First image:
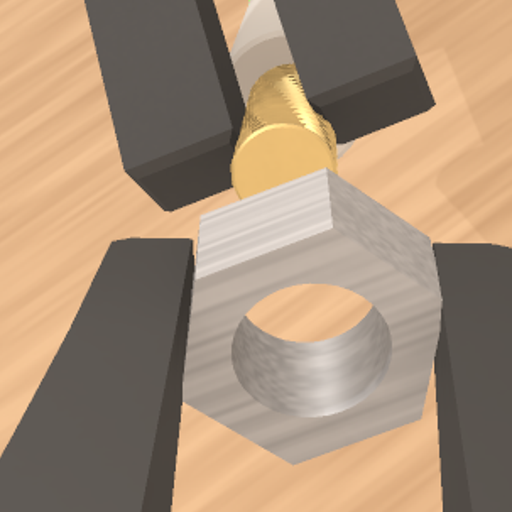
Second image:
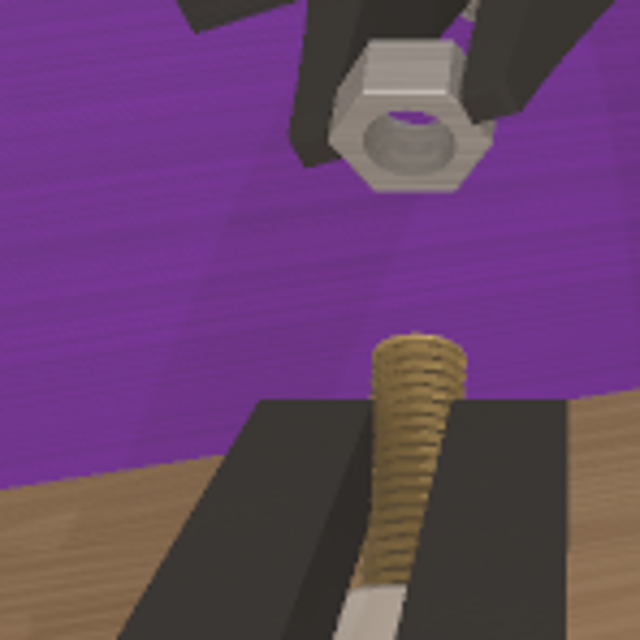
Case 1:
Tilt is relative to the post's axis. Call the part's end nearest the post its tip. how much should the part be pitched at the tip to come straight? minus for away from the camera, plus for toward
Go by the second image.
-11°
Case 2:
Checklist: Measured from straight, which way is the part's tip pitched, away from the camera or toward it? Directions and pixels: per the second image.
The tip is pitched 11° toward the camera.
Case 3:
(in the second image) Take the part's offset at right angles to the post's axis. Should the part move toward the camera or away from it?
toward
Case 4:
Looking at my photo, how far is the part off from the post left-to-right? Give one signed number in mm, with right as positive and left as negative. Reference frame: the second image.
-2 mm
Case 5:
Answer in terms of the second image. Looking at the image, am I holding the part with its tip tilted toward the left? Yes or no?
Yes
